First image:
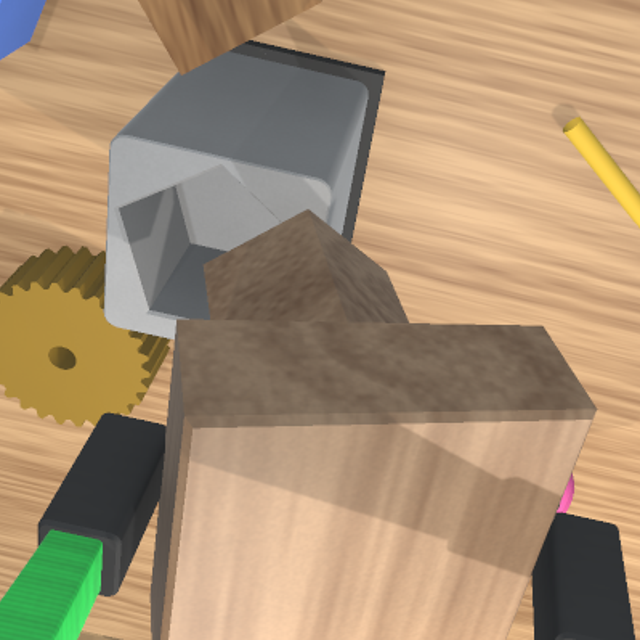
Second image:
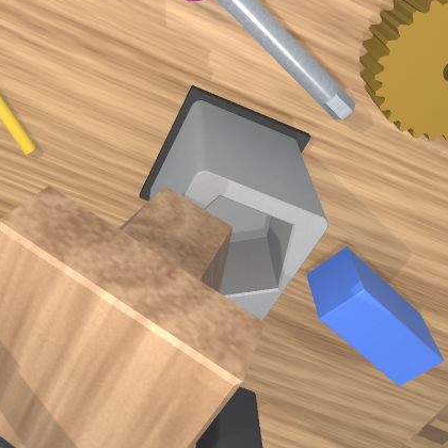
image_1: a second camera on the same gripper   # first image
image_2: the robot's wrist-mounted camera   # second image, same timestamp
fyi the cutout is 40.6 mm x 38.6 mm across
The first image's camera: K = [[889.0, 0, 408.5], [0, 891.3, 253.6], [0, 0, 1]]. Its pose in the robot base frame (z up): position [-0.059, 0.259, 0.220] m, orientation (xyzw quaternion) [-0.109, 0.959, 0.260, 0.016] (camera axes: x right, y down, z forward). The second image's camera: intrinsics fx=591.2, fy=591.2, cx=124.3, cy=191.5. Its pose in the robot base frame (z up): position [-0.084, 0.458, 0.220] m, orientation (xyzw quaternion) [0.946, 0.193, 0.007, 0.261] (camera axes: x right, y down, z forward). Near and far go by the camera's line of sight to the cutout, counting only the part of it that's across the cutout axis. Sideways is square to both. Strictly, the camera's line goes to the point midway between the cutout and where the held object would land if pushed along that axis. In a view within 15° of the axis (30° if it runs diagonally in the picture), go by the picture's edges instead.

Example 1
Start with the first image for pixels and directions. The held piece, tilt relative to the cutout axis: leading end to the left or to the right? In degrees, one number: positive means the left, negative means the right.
19.1

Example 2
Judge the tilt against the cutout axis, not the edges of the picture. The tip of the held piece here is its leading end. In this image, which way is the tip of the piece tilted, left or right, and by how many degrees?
Left, 19.1 degrees

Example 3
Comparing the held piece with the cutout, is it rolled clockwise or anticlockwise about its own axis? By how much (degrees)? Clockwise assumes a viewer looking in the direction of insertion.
clockwise, 0.3 deg
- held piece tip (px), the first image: (293, 293)
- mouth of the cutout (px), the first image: (211, 258)
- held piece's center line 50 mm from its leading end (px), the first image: (342, 469)
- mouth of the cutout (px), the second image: (231, 253)
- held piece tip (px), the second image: (176, 245)
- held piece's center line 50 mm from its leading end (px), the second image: (105, 337)
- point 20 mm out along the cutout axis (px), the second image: (236, 293)
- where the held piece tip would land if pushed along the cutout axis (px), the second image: (176, 233)
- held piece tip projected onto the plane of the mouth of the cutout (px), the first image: (300, 276)
